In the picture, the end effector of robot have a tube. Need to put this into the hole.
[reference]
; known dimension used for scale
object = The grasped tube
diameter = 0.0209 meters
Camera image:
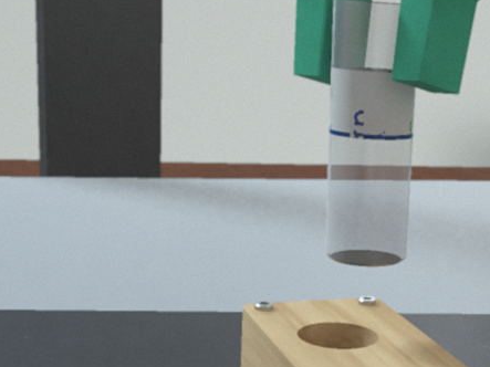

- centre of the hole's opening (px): [338, 335]
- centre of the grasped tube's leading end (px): [365, 257]
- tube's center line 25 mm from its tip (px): [370, 161]
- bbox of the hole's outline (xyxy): [297, 322, 378, 349]
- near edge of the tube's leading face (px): [365, 266]
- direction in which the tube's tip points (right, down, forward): [-0.07, 0.96, 0.27]
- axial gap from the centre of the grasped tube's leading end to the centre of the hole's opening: 21.5 mm
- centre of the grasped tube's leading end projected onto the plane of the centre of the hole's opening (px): [360, 335]
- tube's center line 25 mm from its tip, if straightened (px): [372, 162]
